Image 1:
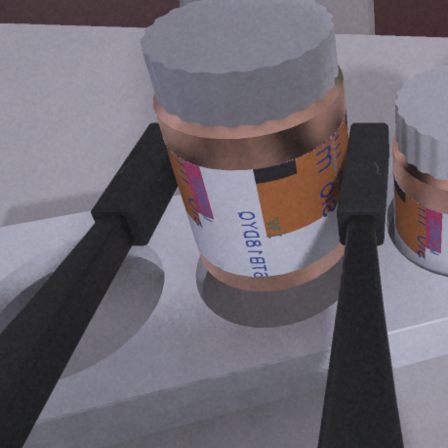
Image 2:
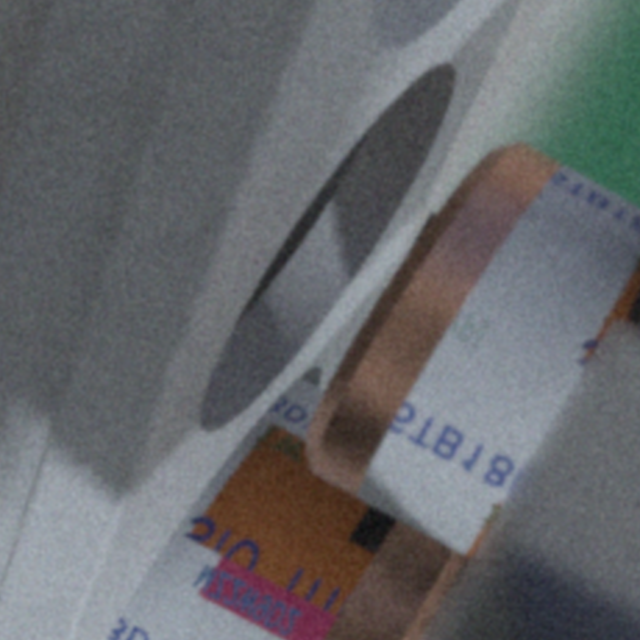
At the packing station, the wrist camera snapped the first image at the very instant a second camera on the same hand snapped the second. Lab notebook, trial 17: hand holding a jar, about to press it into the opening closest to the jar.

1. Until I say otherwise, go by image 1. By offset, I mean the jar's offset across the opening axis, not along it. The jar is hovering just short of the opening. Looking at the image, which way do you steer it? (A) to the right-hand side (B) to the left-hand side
B

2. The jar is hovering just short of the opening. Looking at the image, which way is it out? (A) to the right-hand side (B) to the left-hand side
A

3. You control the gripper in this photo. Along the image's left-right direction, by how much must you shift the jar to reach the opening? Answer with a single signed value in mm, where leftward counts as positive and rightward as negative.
+0.7 mm

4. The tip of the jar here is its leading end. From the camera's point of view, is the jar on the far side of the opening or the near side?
The near side

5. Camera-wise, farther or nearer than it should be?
Nearer

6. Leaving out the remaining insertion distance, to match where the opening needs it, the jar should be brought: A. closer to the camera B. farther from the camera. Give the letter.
B
